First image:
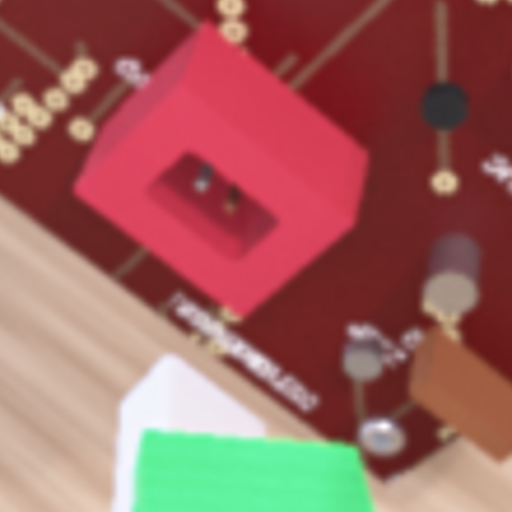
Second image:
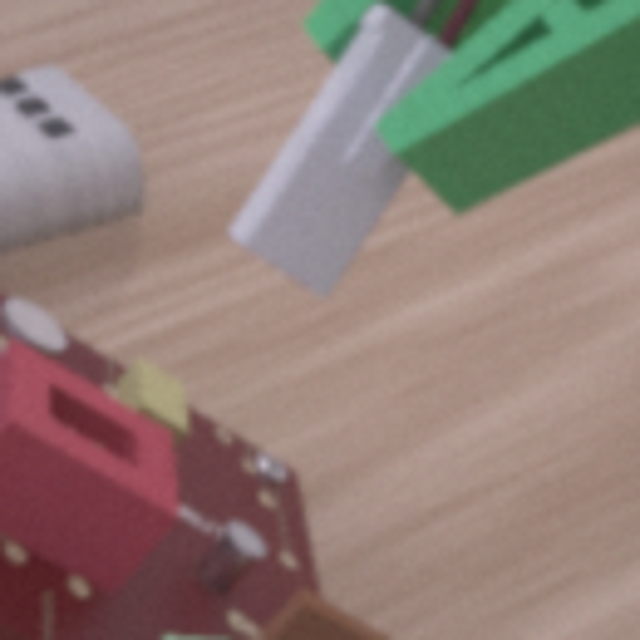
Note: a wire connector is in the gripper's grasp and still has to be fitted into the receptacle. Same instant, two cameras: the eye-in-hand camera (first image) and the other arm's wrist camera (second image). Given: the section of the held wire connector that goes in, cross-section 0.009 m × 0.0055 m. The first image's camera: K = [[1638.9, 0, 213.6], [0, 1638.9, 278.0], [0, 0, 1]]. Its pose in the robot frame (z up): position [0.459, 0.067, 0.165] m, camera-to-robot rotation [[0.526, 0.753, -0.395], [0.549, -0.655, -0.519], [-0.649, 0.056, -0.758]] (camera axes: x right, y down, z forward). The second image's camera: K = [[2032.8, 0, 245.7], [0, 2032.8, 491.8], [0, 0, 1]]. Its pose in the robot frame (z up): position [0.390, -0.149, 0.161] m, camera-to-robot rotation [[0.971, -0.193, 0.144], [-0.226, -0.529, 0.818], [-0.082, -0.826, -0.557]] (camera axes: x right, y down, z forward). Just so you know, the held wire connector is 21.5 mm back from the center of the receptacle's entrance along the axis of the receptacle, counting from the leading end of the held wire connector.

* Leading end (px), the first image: [194, 414]
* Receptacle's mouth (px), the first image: [212, 207]
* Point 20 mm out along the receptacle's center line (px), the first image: [158, 371]
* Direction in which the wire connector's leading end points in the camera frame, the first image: [-0.02, -0.41, 0.91]
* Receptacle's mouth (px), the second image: [94, 426]
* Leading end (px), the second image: [276, 267]
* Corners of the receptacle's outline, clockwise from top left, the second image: [48, 381], [138, 434], [141, 471], [49, 418]
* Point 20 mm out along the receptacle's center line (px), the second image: [231, 258]
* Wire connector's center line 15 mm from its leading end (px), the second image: [375, 117]
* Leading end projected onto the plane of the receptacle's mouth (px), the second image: [128, 445]
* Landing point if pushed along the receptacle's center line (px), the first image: [246, 234]
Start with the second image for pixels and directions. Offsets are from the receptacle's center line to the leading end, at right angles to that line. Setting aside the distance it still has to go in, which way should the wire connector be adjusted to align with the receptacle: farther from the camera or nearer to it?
Nearer
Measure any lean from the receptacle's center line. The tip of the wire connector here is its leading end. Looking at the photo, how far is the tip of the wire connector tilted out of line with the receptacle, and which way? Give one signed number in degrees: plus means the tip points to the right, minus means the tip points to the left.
6.1°
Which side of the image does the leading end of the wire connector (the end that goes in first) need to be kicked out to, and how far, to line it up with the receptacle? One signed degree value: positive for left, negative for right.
6.1°
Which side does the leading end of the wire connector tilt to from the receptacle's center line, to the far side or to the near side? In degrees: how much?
16.9° to the near side
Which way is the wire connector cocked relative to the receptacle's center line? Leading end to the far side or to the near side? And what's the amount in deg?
16.9° to the near side
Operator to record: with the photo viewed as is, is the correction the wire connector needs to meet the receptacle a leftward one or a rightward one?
Leftward
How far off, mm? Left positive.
-3 mm
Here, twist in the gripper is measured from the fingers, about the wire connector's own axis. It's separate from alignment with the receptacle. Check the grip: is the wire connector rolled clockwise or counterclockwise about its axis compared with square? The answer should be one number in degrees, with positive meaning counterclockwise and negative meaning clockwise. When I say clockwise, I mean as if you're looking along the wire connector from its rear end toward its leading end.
-31.8
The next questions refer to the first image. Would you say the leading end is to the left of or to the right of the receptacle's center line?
Right
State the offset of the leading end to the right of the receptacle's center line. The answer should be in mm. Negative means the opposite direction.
3
